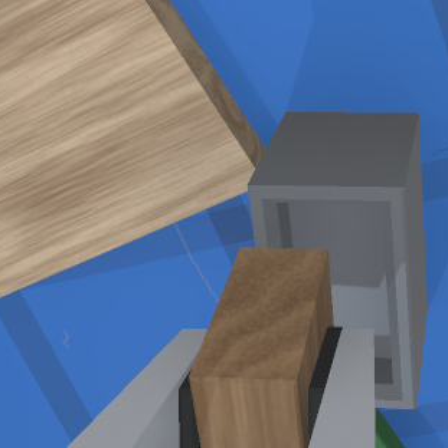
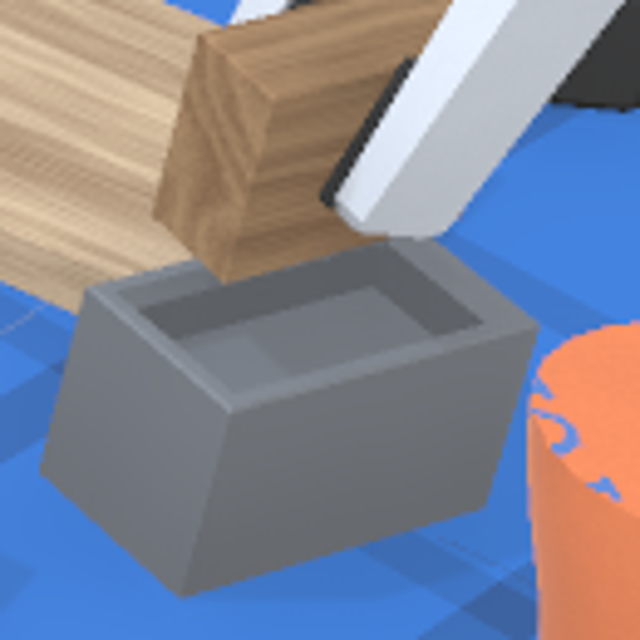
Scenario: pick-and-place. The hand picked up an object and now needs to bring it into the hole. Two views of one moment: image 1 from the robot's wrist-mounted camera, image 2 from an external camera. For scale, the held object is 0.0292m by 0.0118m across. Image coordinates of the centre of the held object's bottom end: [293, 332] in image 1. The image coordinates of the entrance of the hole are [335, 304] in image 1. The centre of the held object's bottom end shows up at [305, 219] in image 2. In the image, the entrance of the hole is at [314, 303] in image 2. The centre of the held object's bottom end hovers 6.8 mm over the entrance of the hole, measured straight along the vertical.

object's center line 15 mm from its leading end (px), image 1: [269, 423]
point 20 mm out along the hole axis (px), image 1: [305, 414]
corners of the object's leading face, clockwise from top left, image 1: [240, 245], [328, 247], [340, 411], [260, 408]
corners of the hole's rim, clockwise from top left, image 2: [137, 296], [389, 228], [490, 310], [236, 381]
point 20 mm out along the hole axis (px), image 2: [362, 133]
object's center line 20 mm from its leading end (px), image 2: [351, 53]
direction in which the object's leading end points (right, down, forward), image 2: [-0.09, 0.80, 0.59]
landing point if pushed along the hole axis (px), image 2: [289, 276]
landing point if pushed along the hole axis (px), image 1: [303, 299]
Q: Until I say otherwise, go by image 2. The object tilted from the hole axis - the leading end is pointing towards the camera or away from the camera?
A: away
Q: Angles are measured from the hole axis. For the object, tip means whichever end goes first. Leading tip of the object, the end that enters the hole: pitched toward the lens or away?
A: Away
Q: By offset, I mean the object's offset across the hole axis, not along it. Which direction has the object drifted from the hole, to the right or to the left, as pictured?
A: It has drifted to the left.
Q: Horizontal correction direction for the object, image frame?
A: right
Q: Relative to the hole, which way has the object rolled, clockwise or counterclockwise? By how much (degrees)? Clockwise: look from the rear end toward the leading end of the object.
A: clockwise, 1°
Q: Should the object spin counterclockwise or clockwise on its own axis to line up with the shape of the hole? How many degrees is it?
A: counterclockwise, 1°
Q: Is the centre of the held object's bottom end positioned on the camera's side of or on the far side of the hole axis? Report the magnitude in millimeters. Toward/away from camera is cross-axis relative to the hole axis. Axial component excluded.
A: far side, 3.6 mm
